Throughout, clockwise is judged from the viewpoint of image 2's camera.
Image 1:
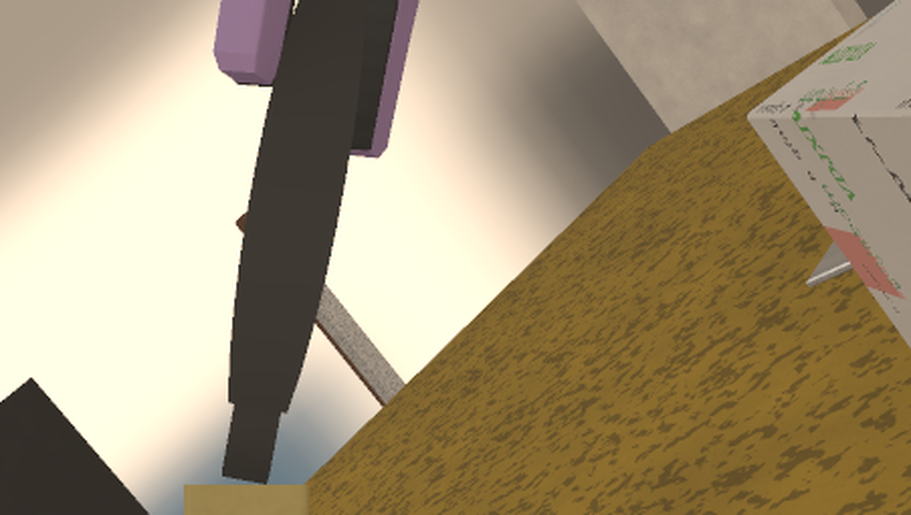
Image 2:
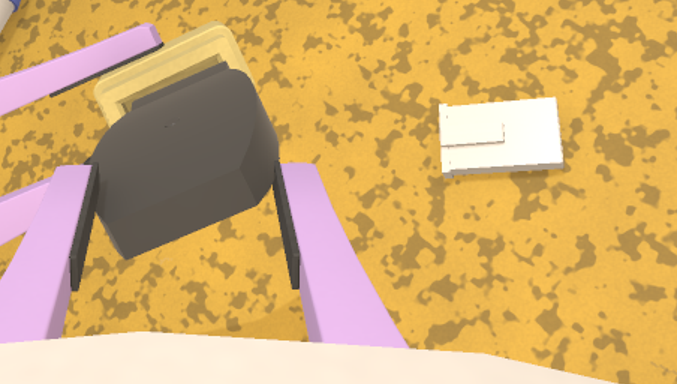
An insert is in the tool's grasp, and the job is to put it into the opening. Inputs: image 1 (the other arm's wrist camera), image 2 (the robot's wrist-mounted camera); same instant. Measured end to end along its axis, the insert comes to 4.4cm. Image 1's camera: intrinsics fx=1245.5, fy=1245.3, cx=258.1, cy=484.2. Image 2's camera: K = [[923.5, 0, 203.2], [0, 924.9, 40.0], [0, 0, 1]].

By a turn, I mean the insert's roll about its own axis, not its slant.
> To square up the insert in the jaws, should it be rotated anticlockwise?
No
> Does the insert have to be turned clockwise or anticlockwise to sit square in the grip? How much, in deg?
Clockwise, 24°
